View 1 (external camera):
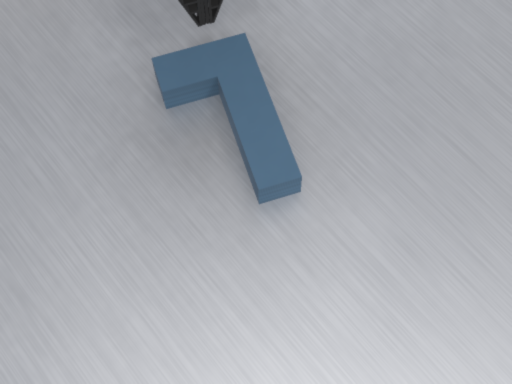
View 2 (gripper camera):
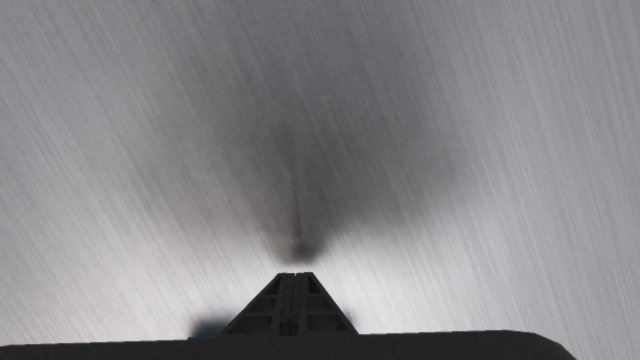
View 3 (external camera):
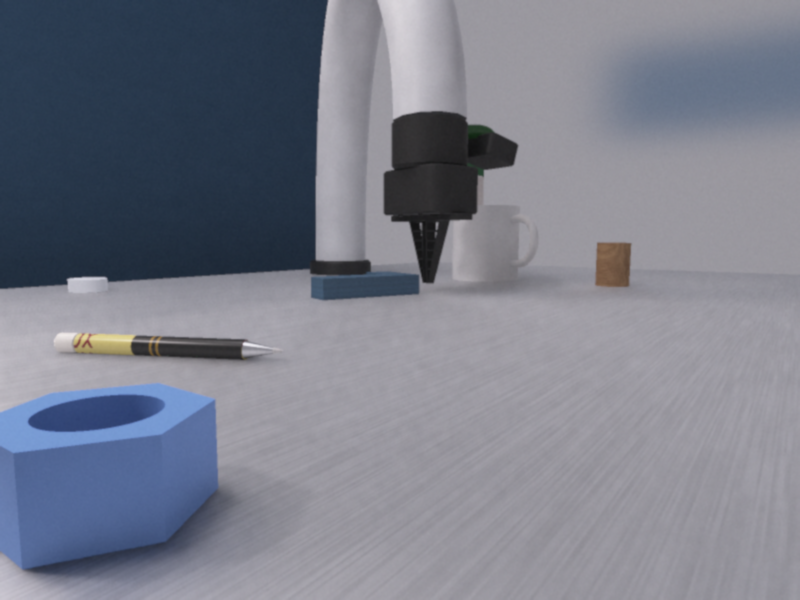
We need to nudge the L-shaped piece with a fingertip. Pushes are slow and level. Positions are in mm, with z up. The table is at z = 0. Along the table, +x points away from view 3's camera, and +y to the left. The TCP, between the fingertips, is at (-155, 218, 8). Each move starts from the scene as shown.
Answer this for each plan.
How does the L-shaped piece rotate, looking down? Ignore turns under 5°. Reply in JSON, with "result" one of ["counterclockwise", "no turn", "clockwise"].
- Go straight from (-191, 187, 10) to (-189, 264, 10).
{"result": "counterclockwise"}
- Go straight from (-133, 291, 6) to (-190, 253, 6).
{"result": "clockwise"}
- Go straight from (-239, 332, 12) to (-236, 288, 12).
{"result": "counterclockwise"}
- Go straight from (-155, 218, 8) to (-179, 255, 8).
{"result": "no turn"}
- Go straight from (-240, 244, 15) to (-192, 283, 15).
{"result": "clockwise"}
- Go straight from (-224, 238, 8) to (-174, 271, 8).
{"result": "counterclockwise"}
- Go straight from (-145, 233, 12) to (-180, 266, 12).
{"result": "no turn"}
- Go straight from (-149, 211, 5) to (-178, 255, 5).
{"result": "no turn"}
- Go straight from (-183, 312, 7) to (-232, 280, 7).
{"result": "counterclockwise"}
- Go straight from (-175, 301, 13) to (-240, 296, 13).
{"result": "counterclockwise"}
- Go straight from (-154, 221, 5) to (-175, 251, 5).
{"result": "no turn"}
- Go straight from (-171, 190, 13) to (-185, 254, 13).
{"result": "no turn"}
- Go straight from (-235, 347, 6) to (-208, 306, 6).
{"result": "no turn"}
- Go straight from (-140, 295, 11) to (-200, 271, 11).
{"result": "no turn"}
